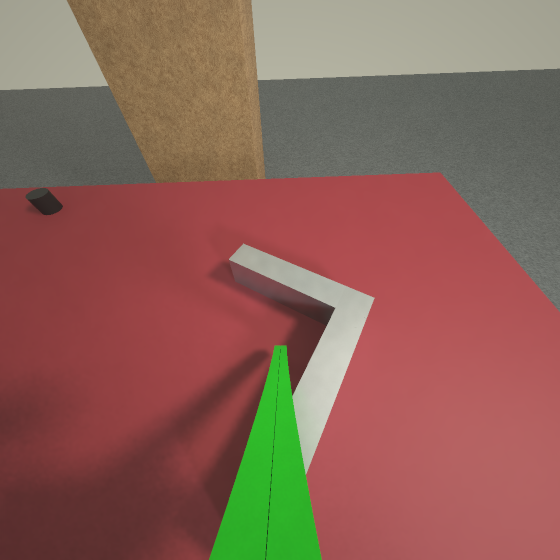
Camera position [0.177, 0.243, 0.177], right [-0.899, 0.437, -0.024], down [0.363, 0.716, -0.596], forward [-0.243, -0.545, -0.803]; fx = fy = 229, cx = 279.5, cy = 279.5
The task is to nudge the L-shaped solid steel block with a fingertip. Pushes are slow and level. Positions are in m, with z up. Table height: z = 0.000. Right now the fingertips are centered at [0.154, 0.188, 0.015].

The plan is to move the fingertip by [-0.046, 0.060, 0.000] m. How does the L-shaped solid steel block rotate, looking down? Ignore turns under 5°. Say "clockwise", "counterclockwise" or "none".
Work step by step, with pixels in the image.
The push goes from [280, 348] to [389, 400].
In the image, it goes mostly right.
The center of mass is at [300, 345].
The push's line passes below the center of mass.
Pushing right, below the center of mass, turns it counterclockwise.
Answer: counterclockwise

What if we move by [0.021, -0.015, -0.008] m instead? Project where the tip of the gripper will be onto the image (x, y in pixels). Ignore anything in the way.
[247, 347]

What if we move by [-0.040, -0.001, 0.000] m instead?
[327, 323]
